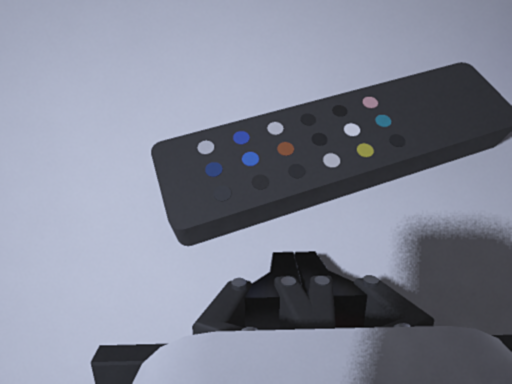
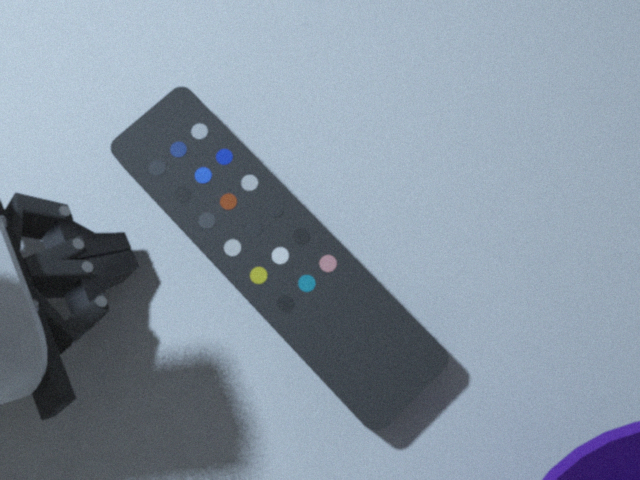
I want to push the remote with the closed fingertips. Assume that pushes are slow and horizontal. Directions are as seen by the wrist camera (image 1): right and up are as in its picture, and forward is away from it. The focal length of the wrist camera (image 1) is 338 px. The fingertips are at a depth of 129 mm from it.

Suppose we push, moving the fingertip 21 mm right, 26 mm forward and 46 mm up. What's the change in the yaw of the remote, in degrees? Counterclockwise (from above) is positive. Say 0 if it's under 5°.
-13

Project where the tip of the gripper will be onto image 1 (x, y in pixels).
(332, 158)

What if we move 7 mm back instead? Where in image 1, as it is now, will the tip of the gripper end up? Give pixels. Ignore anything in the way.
(294, 276)

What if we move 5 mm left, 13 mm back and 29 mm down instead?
(284, 366)
